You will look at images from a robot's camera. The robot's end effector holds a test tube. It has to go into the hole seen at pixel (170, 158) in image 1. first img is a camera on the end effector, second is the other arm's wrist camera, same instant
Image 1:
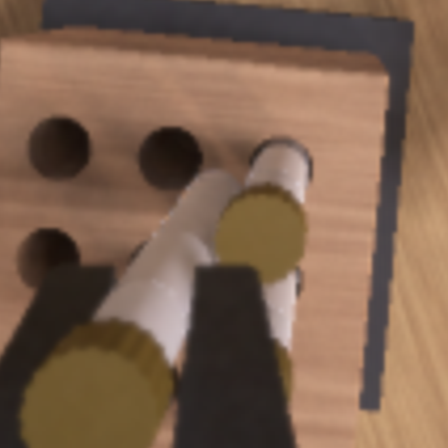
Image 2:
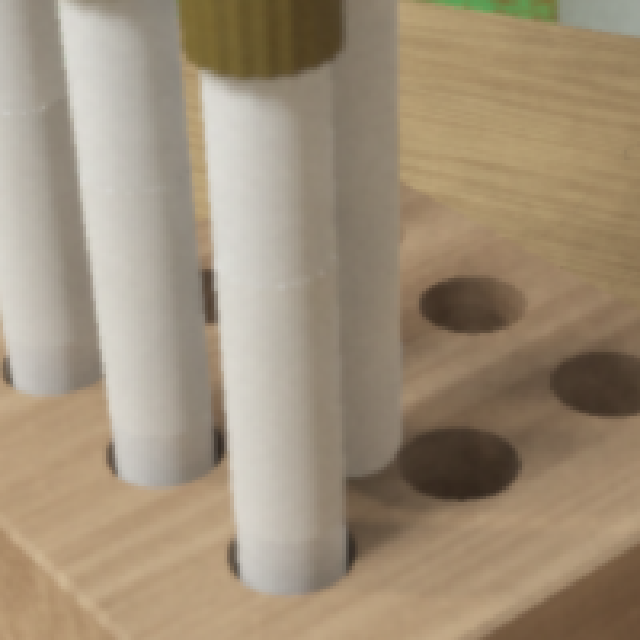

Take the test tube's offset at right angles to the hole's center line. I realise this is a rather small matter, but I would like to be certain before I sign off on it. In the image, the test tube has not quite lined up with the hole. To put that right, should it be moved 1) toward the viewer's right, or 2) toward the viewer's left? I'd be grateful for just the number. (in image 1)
2
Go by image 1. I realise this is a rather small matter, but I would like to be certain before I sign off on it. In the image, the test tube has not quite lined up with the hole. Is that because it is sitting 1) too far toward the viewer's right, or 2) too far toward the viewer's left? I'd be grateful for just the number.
1
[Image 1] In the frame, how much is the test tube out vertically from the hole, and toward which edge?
5.2 mm, toward the bottom edge
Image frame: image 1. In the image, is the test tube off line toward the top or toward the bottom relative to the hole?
Toward the bottom
